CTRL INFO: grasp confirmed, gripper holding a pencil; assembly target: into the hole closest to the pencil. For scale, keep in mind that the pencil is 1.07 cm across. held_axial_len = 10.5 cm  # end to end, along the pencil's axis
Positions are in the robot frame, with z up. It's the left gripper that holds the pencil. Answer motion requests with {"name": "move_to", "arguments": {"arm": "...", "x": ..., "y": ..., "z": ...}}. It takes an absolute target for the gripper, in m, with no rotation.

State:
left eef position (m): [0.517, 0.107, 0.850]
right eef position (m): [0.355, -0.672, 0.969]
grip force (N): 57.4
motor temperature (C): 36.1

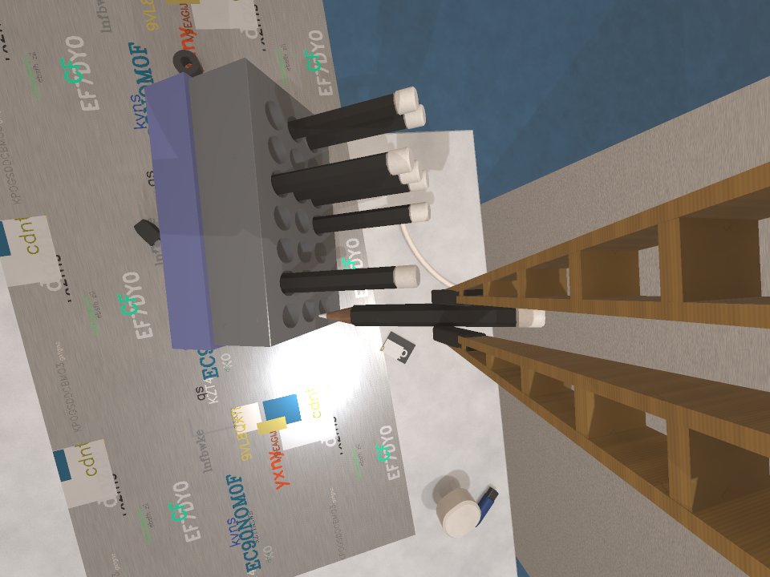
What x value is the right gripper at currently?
0.355
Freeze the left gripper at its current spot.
{"name": "move_to", "arguments": {"arm": "left", "x": 0.517, "y": 0.107, "z": 0.850}}
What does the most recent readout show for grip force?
57.4 N
